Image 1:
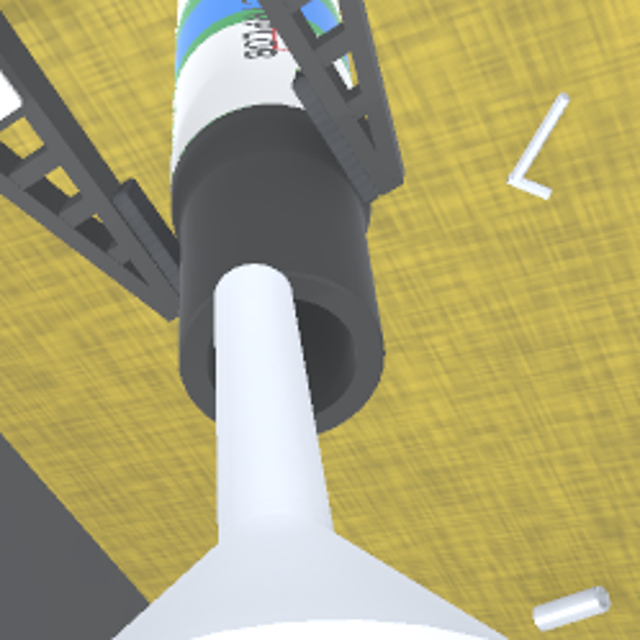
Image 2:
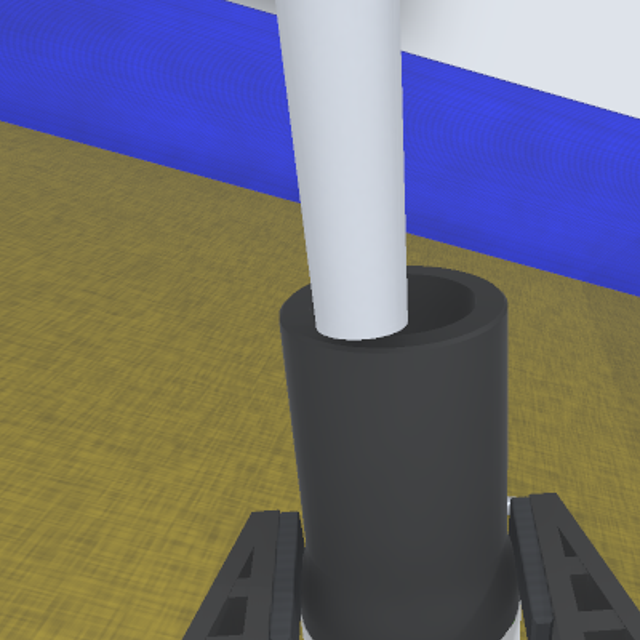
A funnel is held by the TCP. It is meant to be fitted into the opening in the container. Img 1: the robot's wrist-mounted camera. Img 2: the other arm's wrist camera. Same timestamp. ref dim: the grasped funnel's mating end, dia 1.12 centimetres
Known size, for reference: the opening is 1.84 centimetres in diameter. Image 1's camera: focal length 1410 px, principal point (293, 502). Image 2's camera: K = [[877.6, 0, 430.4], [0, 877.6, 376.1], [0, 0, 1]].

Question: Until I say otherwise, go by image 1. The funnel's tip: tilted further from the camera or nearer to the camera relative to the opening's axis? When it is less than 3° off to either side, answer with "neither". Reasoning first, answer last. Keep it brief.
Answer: If it were straight, the funnel would be seen about 33° from end-on
It's seen about 35° from end-on
Its rear end leans 35 - 33 = 2° further from the camera, so its tip points nearer to the camera
So: neither
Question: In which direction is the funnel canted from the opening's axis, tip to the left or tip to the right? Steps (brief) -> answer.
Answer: Tip at (253, 296)
50 mm back along its center line: (284, 620)
If it were straight, that would be at (267, 604)
The difference has a component of 15.7 px to the right
At about 11.26 px/mm, that's 15.7 / 11.26 = 1.4 mm
Its rear end leans asin(1.4 / 50) = 2° that way, so its tip points to the left
So: Left
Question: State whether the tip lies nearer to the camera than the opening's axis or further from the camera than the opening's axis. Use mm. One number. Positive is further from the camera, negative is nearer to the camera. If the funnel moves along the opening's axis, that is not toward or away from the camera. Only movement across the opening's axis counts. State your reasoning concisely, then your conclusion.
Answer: Image 1: tip at (253, 296), opening at (281, 362)
Image 2: tip at (362, 323), opening at (393, 302)
Let g be the gap along the axis, d the offset away from image 1's camera, and s the offset to the right in image 1
s ≈ -2.9 mm
In image 1 it looks -7.7 mm out along the axis: 0.58 g + 0.81 d + 0.01 s = -7.7
In image 2 it looks -1.9 mm out along the axis: 0.93 g + 0.31 d + 0.19 s = -1.9
Solving: g = 2.2 mm, d = -11.1 mm
So: -11.1
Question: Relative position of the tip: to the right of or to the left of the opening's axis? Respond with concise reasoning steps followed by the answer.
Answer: Tip at (253, 296), opening at (281, 362)
Gap along the axis ≈ 2.2 mm
Pushed straight in, it lands at (252, 286)
Its miss has a component of 24.7 px to the left
Scale that way ≈ 8.42 px/mm
Offset = 24.7 / 8.42 = 2.9 mm
So: Left
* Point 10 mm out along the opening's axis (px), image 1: (285, 412)
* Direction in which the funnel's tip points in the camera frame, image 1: [-0.08, -0.69, 0.72]
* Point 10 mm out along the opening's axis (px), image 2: (388, 213)
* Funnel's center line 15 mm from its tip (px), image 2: (350, 167)
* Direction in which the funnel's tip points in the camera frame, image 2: [0.04, 0.92, 0.40]
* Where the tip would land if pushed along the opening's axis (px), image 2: (363, 344)
